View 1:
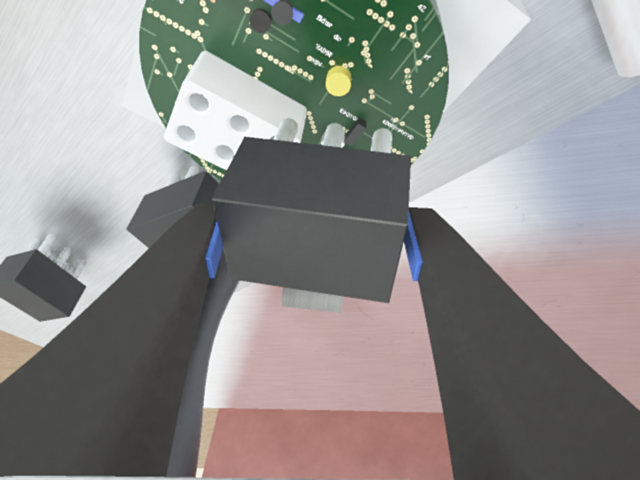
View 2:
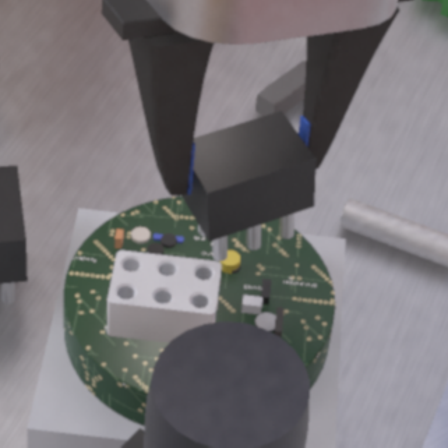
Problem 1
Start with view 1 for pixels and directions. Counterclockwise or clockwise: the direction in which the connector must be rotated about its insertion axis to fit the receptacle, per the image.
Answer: clockwise
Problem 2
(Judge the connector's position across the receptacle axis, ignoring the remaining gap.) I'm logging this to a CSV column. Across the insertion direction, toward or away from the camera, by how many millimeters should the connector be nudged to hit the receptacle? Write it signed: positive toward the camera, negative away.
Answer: -12.4
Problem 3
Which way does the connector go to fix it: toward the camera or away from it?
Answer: Away from the camera, 12.4 mm.
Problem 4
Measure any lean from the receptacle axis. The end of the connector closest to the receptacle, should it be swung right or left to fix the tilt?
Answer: It should be swung left.
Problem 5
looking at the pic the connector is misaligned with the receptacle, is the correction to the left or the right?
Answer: to the left
